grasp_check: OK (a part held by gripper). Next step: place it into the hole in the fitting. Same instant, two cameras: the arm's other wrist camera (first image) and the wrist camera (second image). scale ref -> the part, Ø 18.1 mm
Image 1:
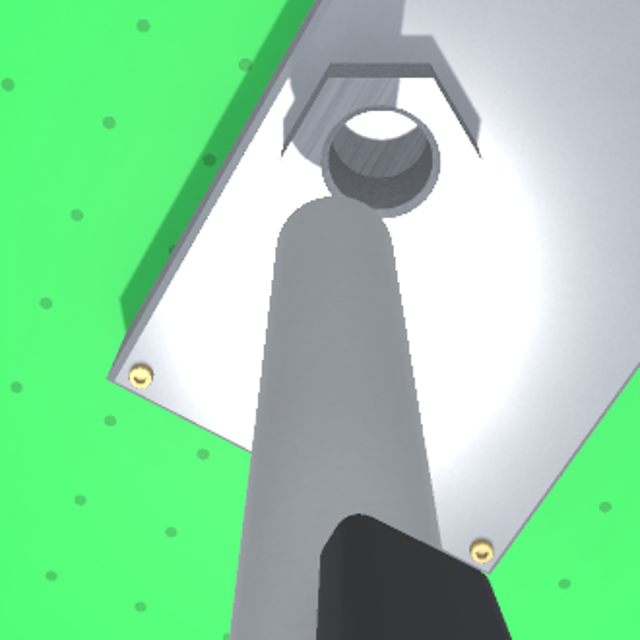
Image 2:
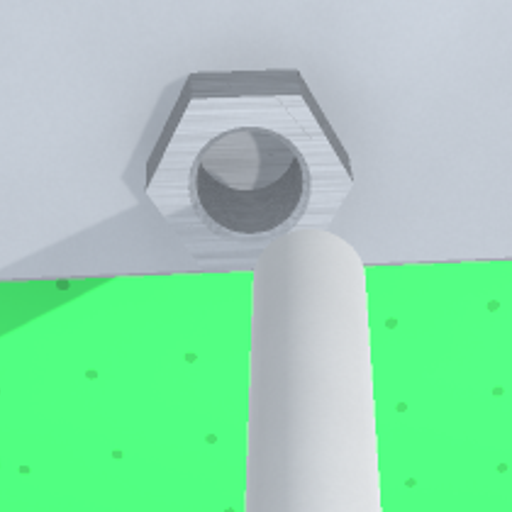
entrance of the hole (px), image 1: (380, 163)
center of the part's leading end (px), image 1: (334, 251)
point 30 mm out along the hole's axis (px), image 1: (383, 233)
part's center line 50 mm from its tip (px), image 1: (338, 427)
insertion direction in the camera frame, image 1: [0.04, -0.25, 0.97]
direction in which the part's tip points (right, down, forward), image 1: [0.00, -0.21, 0.98]
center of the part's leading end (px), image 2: (309, 281)
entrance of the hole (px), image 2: (250, 187)
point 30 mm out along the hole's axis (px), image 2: (257, 282)
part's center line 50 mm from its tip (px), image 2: (312, 476)
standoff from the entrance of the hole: 24 mm
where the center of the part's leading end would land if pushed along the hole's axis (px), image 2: (299, 206)
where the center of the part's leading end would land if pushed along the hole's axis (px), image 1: (338, 192)

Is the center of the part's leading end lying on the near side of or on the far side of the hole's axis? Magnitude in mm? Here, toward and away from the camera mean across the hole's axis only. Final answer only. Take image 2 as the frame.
far side, 4 mm

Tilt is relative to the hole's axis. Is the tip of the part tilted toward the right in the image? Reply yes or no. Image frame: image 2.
yes

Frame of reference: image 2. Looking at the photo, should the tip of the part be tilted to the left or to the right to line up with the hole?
To the left.

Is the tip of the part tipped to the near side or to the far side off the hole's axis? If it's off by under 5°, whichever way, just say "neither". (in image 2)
neither
